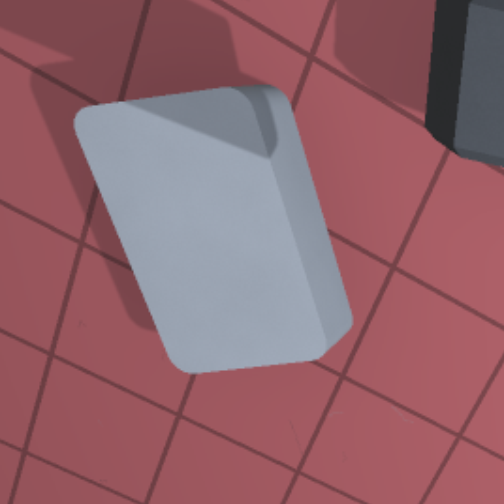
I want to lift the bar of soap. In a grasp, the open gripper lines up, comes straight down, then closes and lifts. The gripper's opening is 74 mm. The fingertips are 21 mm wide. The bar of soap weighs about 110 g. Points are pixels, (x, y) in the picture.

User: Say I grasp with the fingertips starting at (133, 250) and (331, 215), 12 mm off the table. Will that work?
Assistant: Yes
